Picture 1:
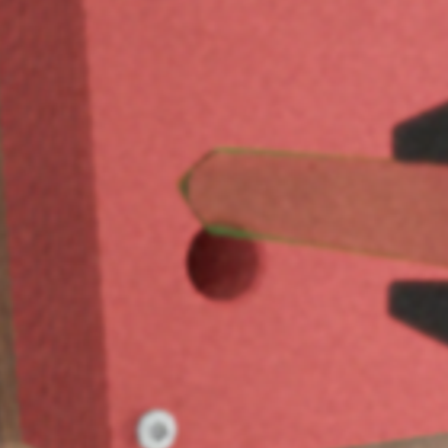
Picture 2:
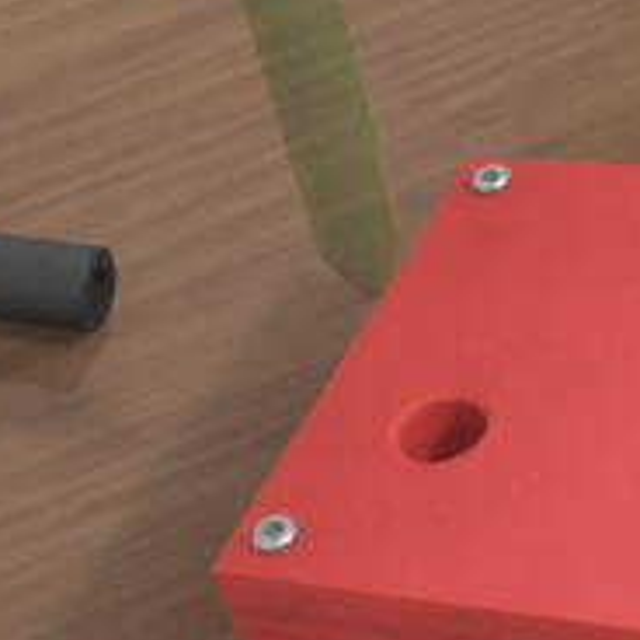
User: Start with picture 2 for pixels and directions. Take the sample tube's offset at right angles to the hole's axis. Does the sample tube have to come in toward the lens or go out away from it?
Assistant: in
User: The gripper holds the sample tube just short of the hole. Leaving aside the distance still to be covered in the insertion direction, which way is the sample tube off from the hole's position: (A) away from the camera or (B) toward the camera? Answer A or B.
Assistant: A
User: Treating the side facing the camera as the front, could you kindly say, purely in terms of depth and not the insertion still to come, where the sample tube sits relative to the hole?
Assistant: Behind it
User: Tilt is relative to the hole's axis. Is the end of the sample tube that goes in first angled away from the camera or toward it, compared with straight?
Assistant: away
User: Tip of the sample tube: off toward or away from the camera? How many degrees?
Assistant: Away, 6°
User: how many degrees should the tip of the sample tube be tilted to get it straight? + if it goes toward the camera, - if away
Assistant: +6°
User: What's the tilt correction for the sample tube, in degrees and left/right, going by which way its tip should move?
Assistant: 2° right
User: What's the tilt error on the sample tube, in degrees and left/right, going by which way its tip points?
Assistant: 2° left
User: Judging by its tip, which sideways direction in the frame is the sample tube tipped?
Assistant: Left
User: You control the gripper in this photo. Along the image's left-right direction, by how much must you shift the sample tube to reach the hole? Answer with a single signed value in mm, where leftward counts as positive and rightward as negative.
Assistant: -2.2 mm
